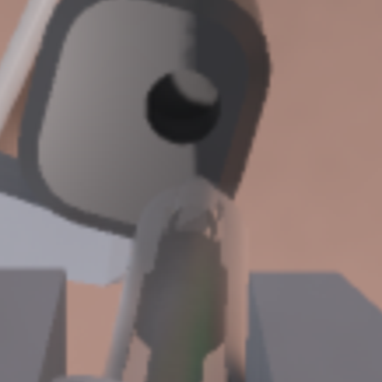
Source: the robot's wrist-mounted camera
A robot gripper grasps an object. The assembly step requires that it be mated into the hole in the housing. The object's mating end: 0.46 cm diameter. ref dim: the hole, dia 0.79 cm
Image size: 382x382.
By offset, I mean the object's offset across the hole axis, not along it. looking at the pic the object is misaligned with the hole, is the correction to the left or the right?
to the left

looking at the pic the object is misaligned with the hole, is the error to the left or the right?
to the right

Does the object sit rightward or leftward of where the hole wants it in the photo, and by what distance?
Rightward, 1.6 mm

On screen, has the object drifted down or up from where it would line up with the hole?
Down

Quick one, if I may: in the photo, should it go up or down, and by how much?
Up, 7.5 mm

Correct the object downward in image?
No

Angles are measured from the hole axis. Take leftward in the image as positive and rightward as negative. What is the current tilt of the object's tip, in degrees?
-2°
